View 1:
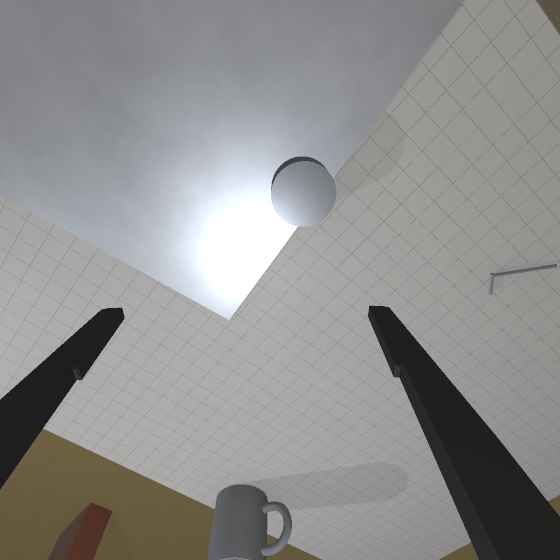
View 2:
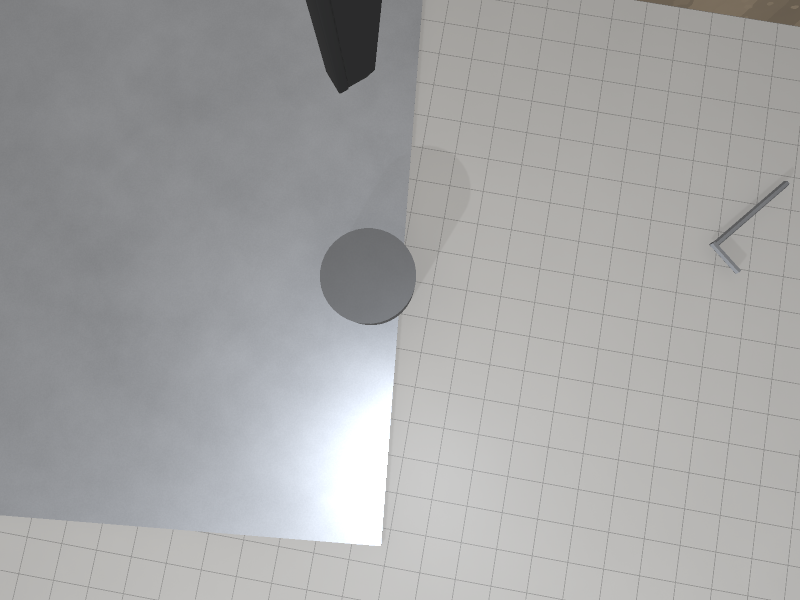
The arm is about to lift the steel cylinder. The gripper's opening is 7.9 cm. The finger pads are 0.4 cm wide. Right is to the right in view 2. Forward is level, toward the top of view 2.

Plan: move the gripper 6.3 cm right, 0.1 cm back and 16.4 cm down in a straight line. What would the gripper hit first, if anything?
Nothing
